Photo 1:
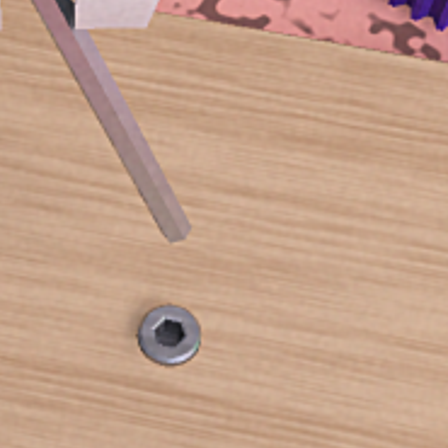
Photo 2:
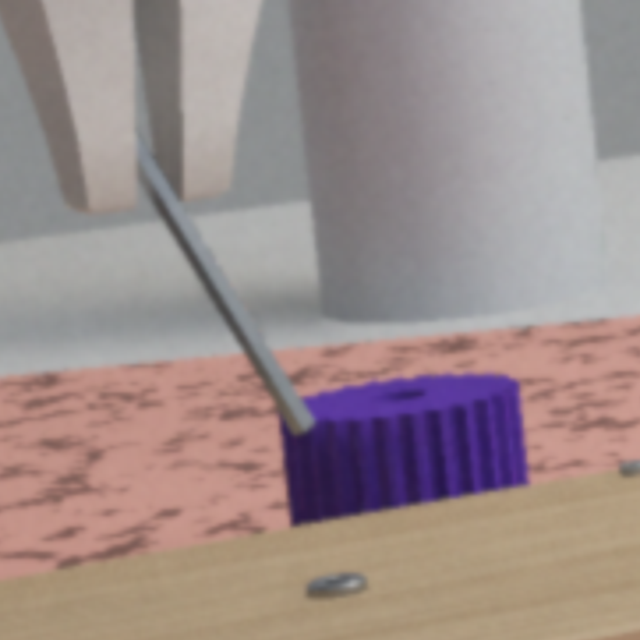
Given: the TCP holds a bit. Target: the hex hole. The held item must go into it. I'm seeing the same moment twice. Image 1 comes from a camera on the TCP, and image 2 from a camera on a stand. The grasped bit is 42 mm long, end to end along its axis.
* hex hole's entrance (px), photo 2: x=336, y=579
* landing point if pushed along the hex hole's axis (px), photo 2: x=320, y=576
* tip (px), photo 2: x=304, y=428
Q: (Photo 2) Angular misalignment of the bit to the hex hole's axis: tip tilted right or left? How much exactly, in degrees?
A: right, 24.2°
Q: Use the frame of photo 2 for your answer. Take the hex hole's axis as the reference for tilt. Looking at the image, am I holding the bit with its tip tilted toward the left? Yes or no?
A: No
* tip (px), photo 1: x=177, y=231
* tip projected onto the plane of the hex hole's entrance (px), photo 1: x=167, y=304
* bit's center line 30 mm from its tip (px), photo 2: x=170, y=208
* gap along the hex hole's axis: 17 mm
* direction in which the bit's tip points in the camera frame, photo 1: [0.39, 0.50, 0.78]
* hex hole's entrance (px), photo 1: x=170, y=331
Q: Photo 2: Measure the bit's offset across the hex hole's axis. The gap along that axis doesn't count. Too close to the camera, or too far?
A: Too far.
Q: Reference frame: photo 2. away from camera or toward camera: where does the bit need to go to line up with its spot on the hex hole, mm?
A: toward camera, 3 mm
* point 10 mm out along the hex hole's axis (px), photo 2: x=326, y=494
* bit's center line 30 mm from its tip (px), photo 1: x=62, y=20
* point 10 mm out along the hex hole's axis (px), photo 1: x=176, y=294
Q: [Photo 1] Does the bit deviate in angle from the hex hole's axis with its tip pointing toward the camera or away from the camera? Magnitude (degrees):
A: toward, 7.0°
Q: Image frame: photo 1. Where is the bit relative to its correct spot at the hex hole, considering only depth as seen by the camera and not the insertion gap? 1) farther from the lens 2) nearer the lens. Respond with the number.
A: 1
